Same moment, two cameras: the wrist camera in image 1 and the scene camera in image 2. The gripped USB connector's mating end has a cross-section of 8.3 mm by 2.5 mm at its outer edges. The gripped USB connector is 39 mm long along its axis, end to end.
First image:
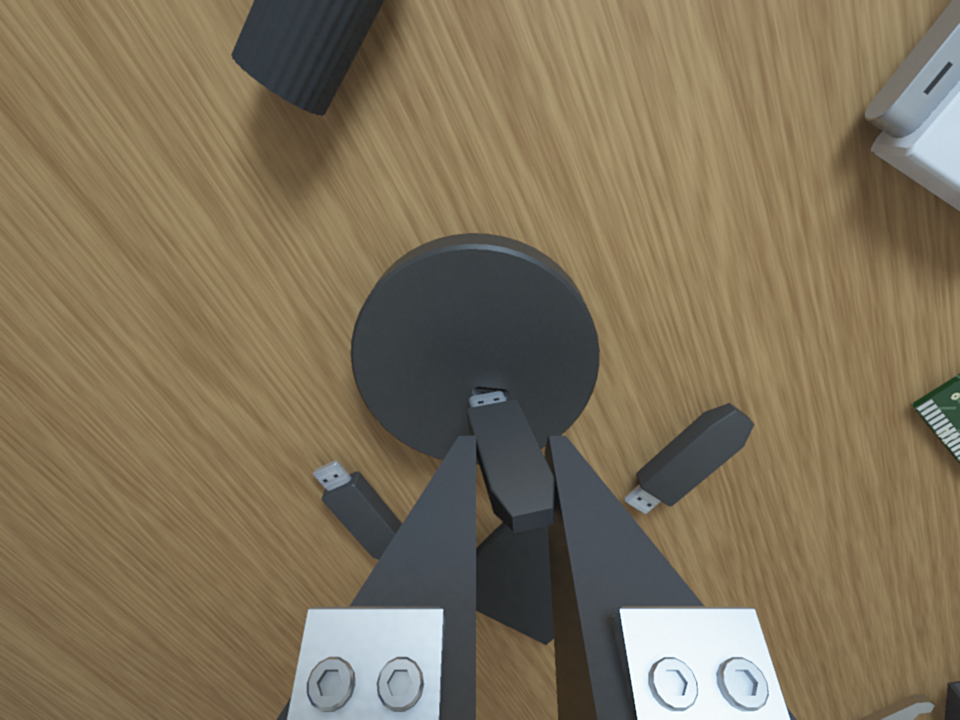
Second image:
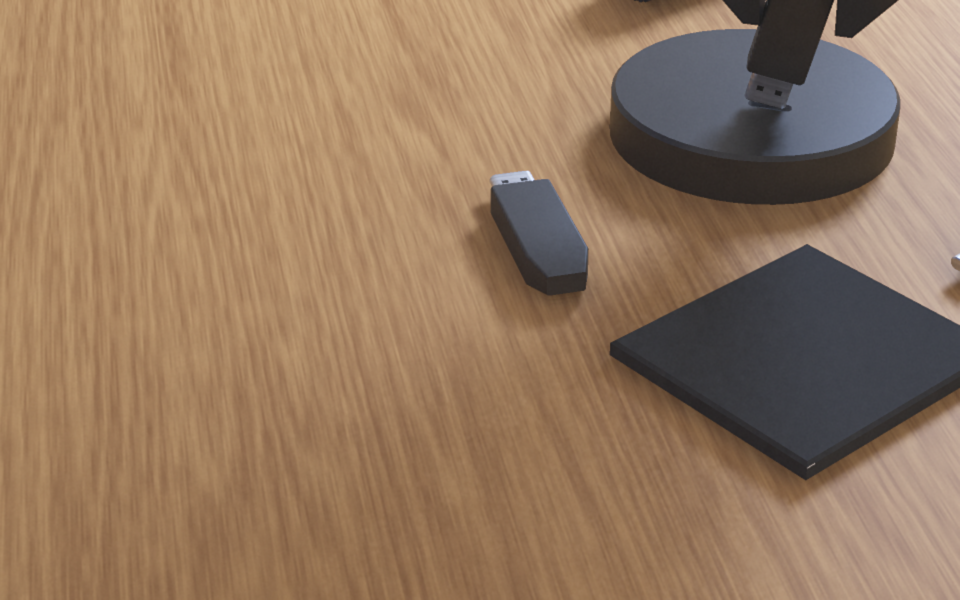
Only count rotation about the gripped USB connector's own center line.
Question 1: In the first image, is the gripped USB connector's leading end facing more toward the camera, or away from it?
Away

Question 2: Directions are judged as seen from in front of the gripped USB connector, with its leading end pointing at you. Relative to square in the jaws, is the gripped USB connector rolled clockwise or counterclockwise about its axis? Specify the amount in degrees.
Clockwise, 5 degrees
